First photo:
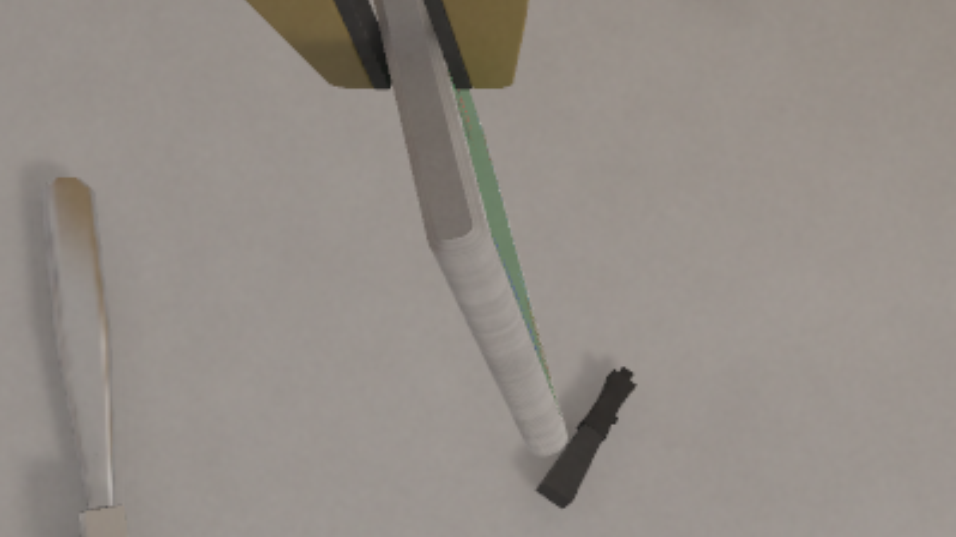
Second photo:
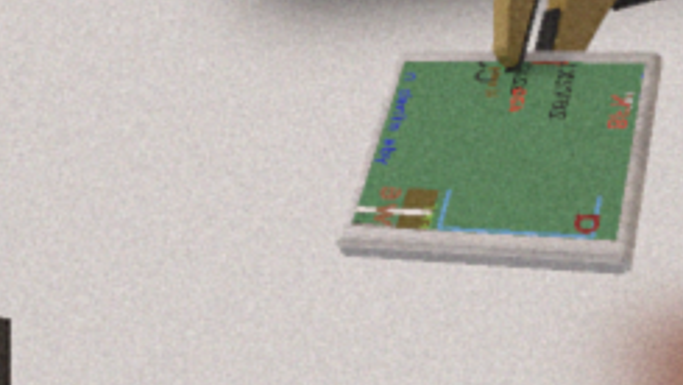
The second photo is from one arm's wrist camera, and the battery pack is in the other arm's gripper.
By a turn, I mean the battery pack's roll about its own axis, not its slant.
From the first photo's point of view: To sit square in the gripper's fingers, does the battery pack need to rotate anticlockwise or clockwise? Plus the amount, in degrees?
Clockwise, 19°
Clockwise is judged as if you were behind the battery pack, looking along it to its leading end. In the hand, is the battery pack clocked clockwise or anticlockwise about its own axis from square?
Anticlockwise
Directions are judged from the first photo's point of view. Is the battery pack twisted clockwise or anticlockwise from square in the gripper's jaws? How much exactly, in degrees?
Anticlockwise, 19°
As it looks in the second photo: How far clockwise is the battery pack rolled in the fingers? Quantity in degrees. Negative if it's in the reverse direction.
+19
